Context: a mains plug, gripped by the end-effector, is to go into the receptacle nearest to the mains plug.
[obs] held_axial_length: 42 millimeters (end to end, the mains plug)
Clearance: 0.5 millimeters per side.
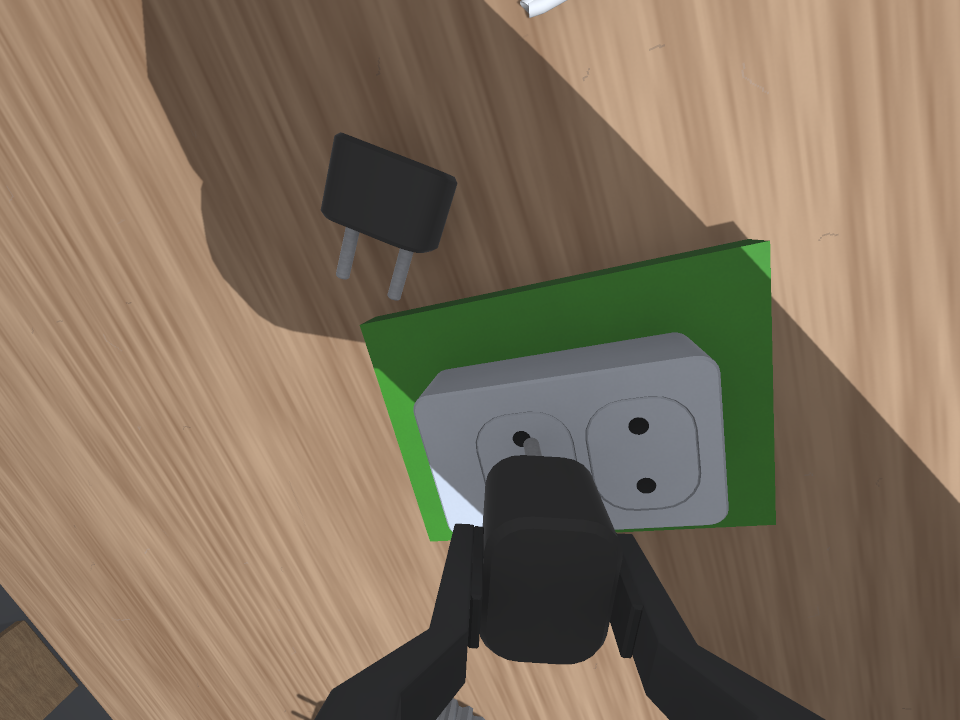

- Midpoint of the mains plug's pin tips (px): (528, 472)
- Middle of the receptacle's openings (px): (528, 467)
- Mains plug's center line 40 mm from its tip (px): (547, 591)
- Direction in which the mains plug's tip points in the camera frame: [0.02, -0.30, 0.95]
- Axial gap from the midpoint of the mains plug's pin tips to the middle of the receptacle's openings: 2.6 mm
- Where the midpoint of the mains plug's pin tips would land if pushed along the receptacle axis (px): (528, 467)
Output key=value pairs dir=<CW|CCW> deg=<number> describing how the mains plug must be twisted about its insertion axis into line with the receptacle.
dir=CCW deg=16
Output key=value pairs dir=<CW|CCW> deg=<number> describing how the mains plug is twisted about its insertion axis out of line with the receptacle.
dir=CW deg=16
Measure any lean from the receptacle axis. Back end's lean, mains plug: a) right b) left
a
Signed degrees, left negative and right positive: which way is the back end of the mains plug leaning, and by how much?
+9°
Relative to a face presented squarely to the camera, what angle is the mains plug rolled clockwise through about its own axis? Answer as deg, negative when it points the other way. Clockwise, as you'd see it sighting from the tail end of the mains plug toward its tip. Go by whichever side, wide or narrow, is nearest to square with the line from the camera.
13
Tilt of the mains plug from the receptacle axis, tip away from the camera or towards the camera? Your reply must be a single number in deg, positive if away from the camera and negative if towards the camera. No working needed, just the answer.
3
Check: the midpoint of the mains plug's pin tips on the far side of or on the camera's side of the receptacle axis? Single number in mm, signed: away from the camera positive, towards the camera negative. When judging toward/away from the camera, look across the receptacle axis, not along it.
0.1
